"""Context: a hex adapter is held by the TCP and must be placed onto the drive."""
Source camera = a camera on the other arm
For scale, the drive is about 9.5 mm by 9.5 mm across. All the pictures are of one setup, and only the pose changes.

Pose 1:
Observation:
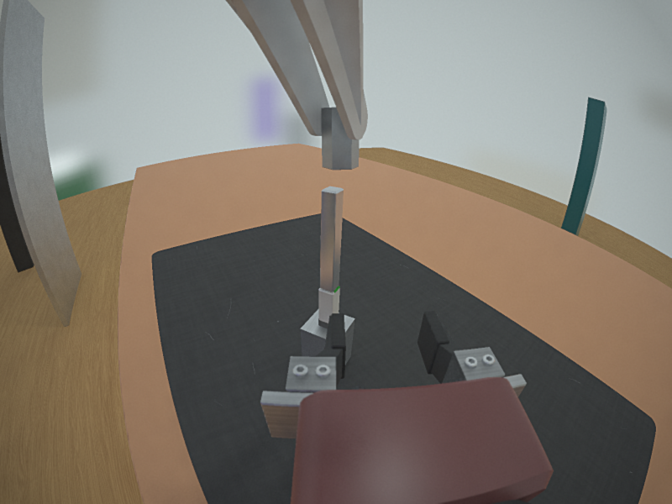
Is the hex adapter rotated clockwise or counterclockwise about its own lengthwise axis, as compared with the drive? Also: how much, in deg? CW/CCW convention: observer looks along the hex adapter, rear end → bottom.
1° counterclockwise

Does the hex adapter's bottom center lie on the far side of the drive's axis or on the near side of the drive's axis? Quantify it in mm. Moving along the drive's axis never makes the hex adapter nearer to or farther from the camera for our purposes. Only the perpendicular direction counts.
6 mm to the far side
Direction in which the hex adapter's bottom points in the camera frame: [0.01, 0.88, 0.47]

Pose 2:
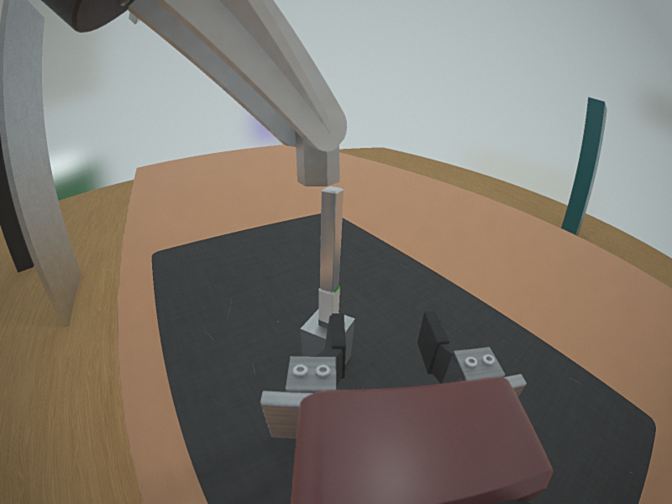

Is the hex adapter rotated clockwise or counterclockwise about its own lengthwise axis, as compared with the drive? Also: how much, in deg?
6° clockwise

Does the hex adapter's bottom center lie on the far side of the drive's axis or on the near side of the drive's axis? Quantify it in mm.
18 mm to the near side
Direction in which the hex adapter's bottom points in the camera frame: [0.01, 0.89, 0.46]

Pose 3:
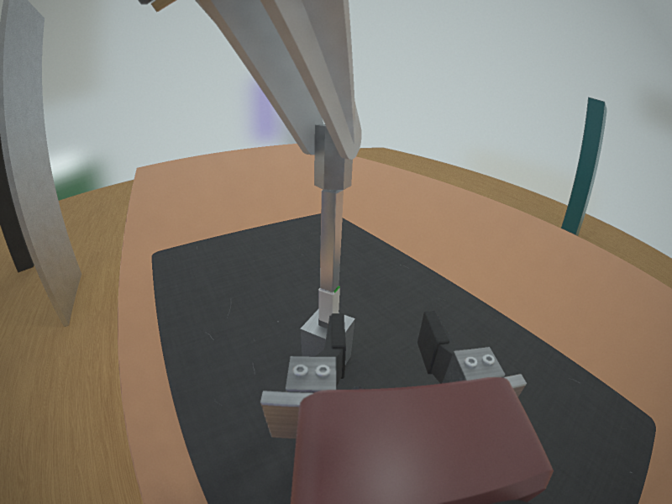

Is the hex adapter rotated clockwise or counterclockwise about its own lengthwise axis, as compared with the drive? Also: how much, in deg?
0°

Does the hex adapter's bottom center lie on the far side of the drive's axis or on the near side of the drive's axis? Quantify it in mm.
0 mm
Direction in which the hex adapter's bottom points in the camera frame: [-0.03, 0.87, 0.49]

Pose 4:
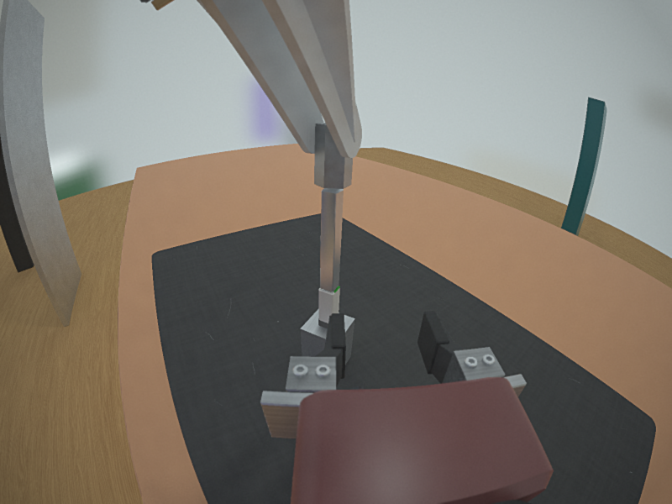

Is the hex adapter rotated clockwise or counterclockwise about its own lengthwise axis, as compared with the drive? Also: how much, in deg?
0°

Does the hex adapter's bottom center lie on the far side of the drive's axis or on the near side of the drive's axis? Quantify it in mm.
0 mm
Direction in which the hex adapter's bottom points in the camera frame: [-0.04, 0.87, 0.49]

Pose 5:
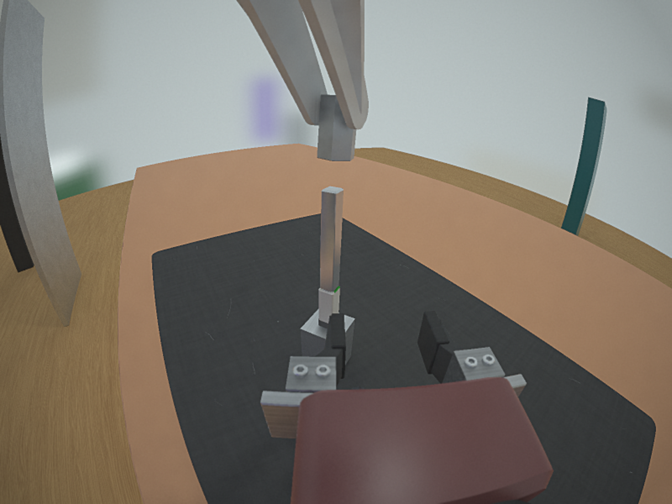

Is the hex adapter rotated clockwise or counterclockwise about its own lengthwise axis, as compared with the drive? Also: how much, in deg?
14° counterclockwise

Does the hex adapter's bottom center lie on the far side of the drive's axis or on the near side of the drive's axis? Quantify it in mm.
1 mm to the near side
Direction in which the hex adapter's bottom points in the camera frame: [-0.07, 0.88, 0.48]

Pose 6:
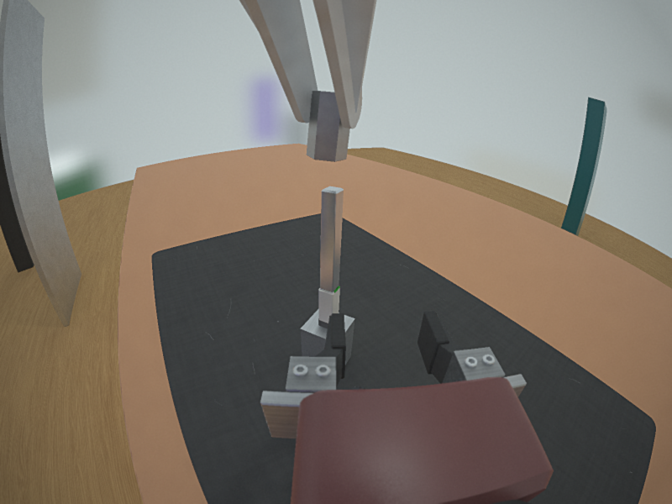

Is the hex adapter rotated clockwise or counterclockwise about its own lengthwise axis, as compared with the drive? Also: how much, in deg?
7° clockwise

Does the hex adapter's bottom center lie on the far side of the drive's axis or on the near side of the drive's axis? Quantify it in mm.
8 mm to the near side
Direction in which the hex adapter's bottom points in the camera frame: [-0.10, 0.85, 0.51]

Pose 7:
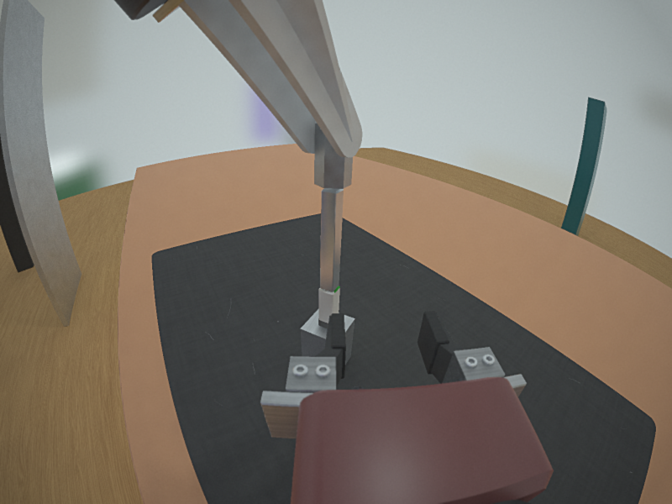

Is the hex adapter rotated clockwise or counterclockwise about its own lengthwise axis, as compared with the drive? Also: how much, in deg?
0°

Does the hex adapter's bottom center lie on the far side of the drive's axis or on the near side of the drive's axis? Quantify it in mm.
0 mm
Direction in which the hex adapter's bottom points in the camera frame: [-0.03, 0.87, 0.49]

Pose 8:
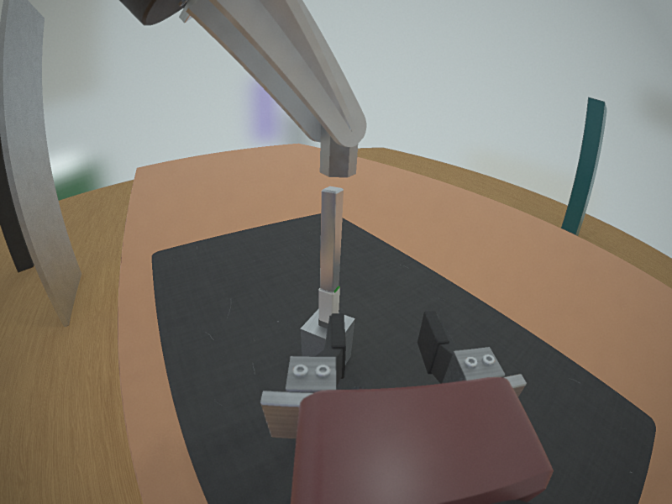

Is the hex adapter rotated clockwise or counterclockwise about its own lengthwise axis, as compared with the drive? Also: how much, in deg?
2° clockwise

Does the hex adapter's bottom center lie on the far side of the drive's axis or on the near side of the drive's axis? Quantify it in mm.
6 mm to the far side
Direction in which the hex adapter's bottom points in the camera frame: [-0.04, 0.86, 0.52]
